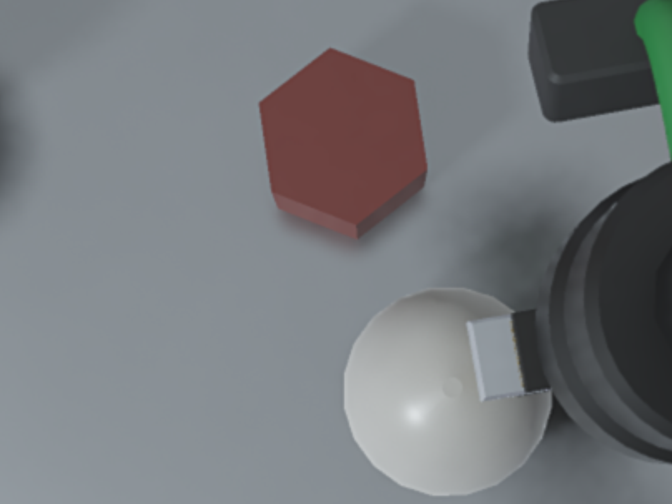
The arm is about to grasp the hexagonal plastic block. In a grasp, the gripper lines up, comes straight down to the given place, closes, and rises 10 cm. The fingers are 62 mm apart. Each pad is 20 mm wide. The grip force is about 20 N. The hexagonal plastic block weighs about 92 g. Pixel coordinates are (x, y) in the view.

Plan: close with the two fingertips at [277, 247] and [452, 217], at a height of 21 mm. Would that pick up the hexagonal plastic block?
No.
